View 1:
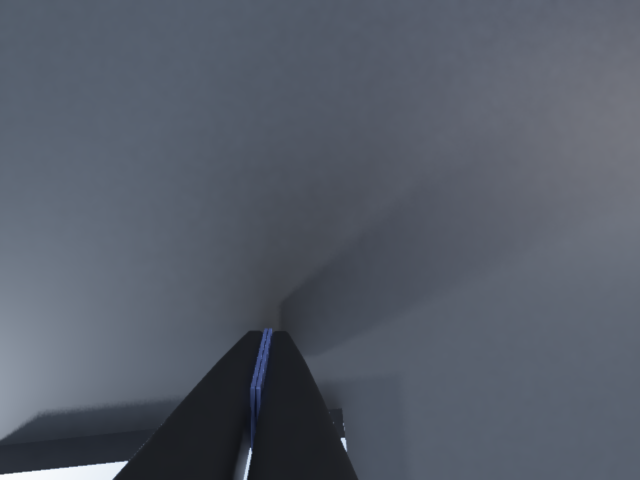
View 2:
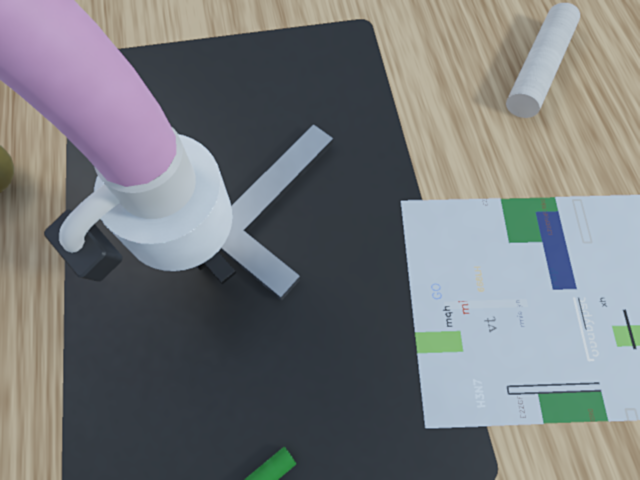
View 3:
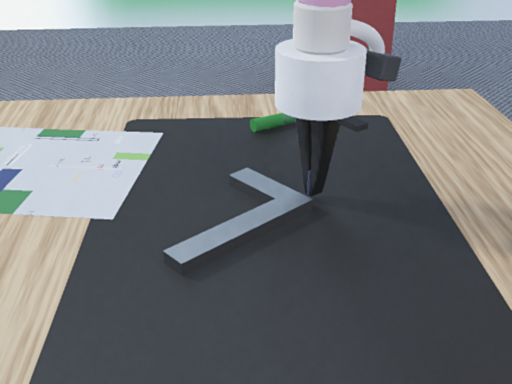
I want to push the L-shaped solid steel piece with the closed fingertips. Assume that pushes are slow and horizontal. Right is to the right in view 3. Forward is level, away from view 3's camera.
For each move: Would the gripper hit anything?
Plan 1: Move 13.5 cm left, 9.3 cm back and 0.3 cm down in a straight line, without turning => Yes.
